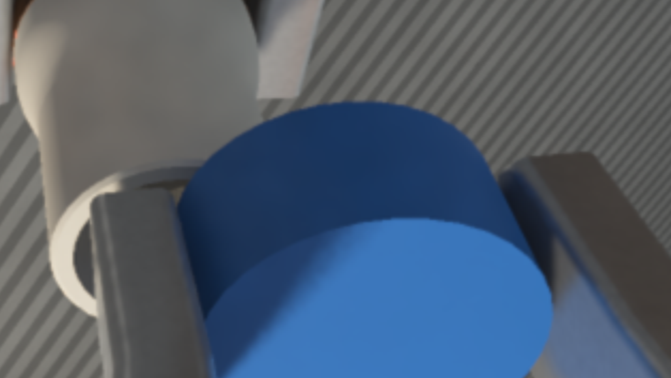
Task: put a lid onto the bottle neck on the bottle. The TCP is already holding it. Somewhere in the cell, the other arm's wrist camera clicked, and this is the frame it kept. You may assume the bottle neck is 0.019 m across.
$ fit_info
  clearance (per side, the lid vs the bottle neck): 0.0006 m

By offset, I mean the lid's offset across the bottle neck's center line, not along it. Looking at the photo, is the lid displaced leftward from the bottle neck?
No
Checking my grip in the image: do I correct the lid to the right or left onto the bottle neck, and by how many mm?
Left, 11.9 mm
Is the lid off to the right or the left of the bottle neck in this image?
The right
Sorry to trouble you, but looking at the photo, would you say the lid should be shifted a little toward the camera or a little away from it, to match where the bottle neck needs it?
away
